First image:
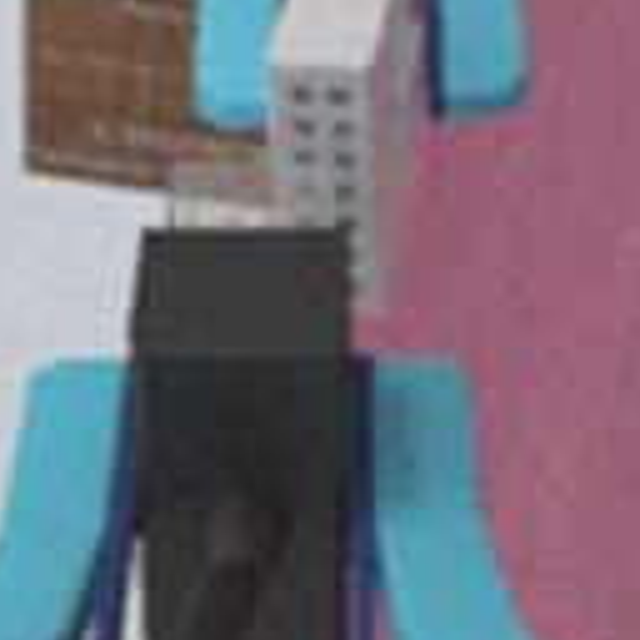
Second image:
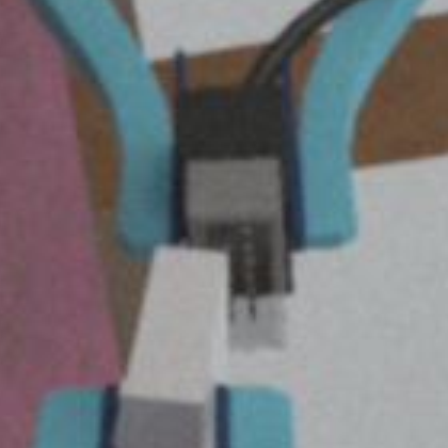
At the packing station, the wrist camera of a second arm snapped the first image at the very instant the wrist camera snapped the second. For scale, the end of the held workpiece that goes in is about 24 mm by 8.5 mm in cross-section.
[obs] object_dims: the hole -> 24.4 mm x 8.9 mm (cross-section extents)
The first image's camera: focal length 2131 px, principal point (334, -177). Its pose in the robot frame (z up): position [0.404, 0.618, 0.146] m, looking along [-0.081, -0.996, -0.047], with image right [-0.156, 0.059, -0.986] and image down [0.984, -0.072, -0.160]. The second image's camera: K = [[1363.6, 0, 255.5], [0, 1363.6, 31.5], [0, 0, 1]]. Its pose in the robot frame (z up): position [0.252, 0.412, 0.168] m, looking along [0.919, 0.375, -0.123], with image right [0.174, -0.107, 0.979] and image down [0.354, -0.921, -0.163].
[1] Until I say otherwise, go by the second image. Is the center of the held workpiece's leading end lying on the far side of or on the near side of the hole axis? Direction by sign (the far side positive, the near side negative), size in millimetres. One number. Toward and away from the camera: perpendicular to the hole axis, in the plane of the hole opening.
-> -4.8
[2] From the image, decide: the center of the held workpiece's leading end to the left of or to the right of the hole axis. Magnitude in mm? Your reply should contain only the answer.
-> 5.9 mm left
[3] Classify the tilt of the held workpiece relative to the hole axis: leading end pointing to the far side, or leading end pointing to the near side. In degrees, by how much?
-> 1° to the near side
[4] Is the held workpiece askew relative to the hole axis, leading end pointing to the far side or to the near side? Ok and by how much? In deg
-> 1° to the near side
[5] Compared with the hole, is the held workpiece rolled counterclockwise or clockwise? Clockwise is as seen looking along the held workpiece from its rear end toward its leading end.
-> Clockwise
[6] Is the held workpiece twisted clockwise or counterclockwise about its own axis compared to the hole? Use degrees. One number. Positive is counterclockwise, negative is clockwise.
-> -3
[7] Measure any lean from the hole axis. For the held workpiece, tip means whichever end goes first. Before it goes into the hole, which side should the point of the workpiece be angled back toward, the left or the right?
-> It should be angled back toward the left.
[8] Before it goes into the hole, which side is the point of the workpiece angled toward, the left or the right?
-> It's angled toward the right.
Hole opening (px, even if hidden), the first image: (254, 305)
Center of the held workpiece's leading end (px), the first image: (326, 192)
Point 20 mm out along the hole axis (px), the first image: (262, 162)
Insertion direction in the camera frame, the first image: [0.00, 0.41, -0.91]
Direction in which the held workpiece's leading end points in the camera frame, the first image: [-0.15, 0.41, -0.90]
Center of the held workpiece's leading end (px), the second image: (193, 312)
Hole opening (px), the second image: (239, 286)
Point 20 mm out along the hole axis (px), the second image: (243, 416)
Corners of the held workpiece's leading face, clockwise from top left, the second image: (157, 244), (227, 251), (226, 374), (162, 367)
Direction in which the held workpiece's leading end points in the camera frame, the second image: [0.11, -0.63, 0.76]
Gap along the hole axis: 8.0 mm
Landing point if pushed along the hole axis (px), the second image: (193, 263)
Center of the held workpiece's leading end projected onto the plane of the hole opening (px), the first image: (326, 251)
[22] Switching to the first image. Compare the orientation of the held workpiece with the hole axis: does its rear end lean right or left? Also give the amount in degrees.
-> 8° right
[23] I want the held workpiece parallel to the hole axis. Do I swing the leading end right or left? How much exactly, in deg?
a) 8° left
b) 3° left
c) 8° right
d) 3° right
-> c
